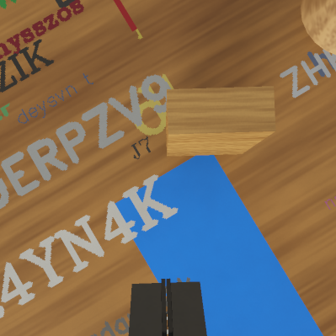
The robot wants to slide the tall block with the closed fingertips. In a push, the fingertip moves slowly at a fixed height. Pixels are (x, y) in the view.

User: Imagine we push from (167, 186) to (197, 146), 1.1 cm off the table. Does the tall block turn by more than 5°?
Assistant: Yes.
